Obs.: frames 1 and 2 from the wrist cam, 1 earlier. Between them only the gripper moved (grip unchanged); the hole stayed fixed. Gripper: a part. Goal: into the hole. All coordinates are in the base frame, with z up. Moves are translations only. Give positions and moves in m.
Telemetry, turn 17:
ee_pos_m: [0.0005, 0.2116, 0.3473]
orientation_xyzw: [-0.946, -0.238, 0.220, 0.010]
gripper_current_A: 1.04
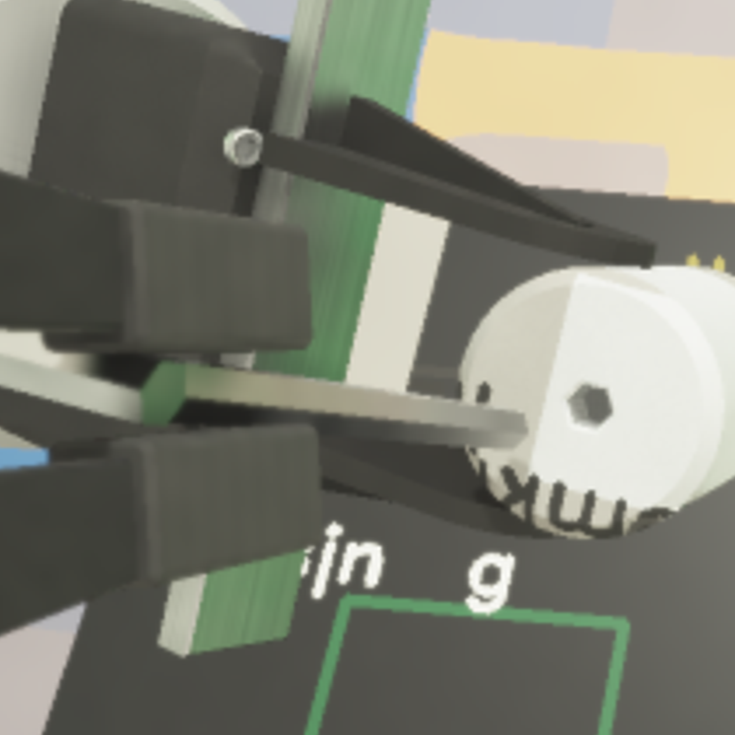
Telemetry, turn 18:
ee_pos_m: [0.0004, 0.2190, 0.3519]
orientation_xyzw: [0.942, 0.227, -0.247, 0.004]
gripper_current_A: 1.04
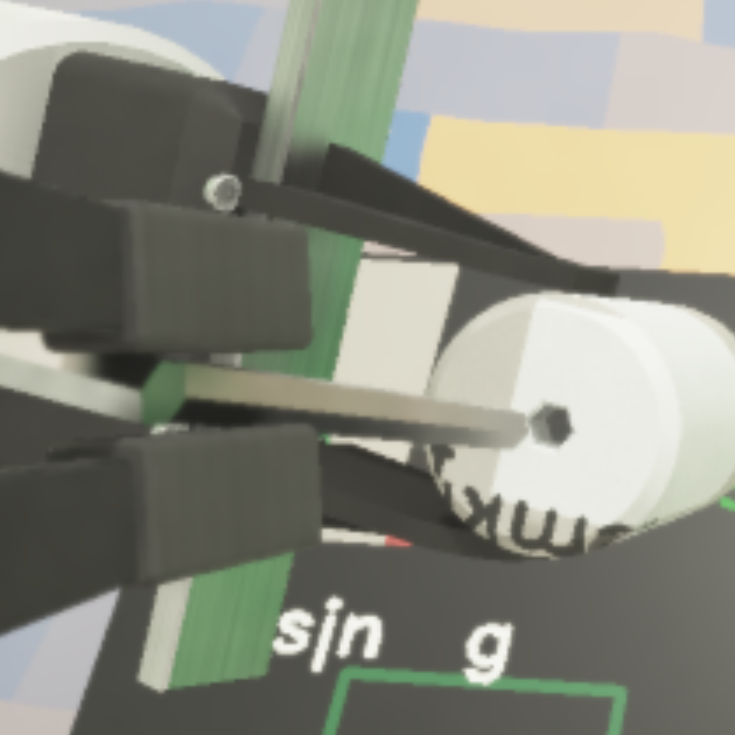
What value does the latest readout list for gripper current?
1.04 A

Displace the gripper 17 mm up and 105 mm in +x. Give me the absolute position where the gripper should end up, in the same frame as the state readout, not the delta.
[0.1054, 0.2190, 0.3689]

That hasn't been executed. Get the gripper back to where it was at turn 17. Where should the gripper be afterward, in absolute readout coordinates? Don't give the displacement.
[0.0005, 0.2116, 0.3473]
